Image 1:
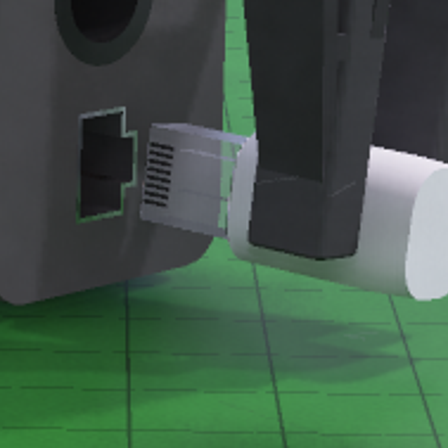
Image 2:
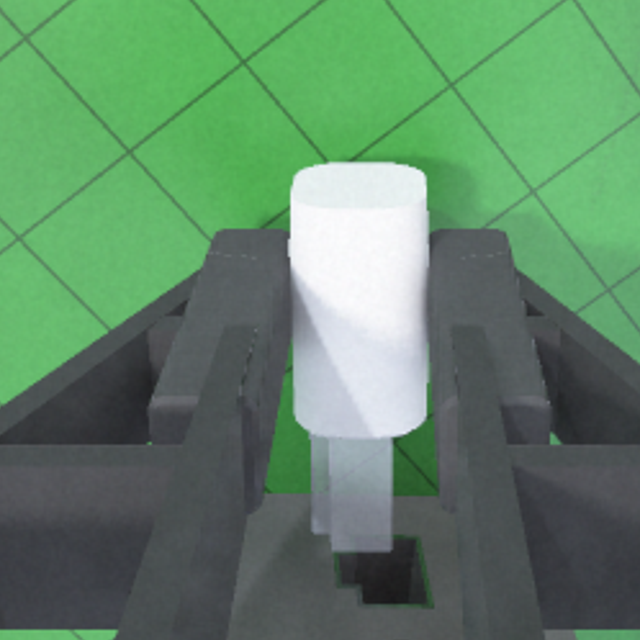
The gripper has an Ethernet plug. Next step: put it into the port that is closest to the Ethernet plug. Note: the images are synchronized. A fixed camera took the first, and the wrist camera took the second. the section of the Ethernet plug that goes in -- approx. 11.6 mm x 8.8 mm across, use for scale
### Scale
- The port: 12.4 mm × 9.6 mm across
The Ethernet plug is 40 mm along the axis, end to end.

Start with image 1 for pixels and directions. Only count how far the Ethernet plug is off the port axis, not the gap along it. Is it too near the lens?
No
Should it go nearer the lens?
Yes
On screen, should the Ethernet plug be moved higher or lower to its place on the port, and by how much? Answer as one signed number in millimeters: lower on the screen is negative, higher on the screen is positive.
-0.8 mm
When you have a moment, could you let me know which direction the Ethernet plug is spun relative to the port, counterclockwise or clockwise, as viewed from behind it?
Clockwise
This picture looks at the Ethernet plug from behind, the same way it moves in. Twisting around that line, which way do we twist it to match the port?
Counterclockwise.
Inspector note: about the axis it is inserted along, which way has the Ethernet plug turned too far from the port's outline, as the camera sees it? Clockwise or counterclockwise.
clockwise
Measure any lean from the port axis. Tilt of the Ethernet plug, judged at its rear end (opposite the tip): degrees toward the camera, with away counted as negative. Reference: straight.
-6°
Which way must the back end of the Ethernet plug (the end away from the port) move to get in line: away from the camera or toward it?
Toward it
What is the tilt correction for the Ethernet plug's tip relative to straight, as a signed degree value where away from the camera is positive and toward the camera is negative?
+6°
